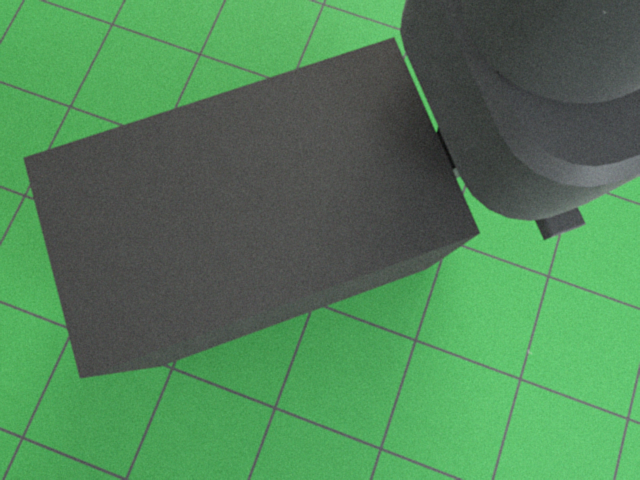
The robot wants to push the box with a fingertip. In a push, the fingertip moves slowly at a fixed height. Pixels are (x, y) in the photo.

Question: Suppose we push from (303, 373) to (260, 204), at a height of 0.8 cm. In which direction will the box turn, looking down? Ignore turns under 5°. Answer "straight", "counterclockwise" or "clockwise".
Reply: straight
